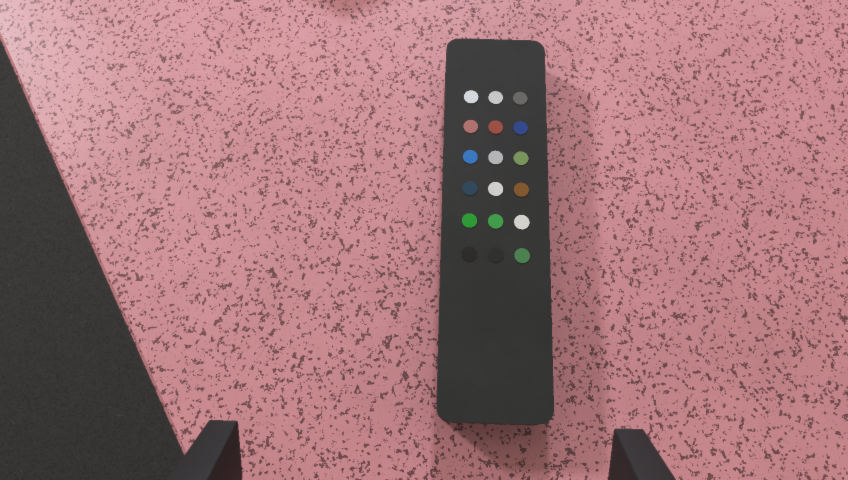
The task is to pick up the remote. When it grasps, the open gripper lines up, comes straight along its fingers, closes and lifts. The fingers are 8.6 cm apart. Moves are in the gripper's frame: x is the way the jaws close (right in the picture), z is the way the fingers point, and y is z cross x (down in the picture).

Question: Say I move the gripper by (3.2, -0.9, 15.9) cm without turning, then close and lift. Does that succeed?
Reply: Yes.

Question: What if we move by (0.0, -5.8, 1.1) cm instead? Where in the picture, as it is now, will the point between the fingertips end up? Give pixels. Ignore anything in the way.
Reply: (429, 199)
